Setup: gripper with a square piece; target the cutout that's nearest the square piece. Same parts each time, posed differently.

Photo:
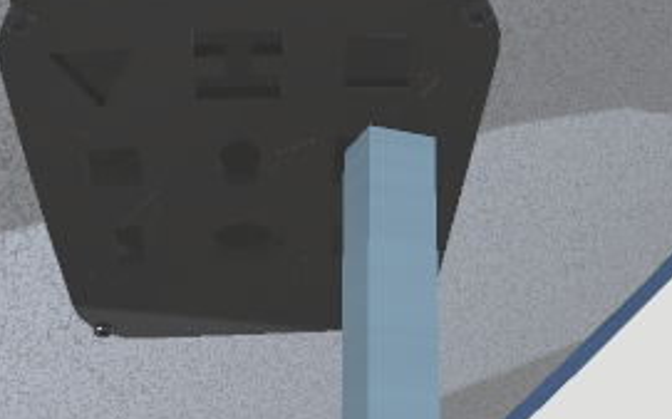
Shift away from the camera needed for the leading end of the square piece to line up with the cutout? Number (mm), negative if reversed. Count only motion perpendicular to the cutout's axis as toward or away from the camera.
-3.4

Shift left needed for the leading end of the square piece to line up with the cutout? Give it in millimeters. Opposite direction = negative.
-1.0

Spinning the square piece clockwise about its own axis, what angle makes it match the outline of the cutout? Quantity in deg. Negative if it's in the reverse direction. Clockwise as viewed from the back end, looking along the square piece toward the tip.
-16

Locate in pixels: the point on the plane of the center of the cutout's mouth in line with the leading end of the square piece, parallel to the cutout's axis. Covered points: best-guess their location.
[378, 80]

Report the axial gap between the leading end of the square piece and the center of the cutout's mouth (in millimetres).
14.9 mm

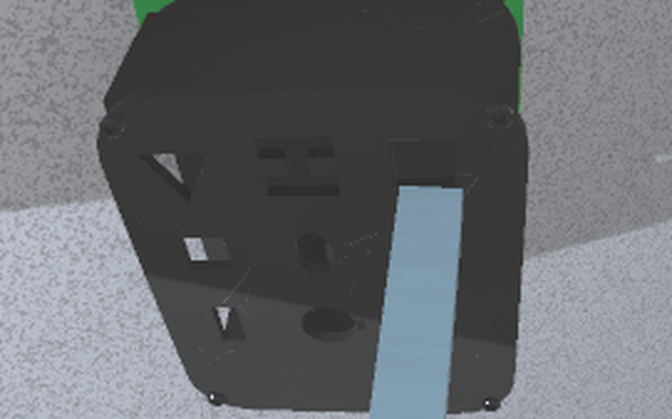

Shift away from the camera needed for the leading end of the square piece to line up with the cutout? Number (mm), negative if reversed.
0.1

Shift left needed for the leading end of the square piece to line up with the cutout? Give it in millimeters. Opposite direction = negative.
1.9

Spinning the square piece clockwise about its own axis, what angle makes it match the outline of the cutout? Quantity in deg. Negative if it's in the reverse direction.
-2

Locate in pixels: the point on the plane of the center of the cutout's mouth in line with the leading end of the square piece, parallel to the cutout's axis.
[433, 165]

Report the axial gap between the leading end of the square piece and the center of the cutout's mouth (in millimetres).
10.9 mm

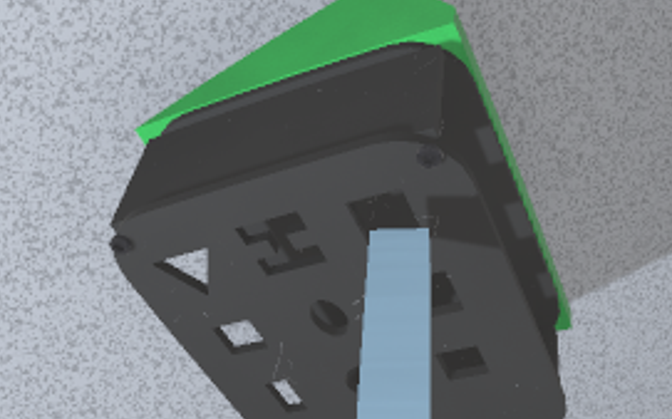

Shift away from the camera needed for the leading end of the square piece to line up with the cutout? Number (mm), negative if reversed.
3.5

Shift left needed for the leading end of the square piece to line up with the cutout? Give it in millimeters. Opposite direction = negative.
3.7

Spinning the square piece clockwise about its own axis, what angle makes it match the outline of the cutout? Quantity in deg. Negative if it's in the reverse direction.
-18

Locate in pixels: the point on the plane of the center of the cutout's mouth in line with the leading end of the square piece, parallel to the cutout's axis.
[405, 206]

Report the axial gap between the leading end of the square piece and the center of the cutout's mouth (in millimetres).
12.6 mm
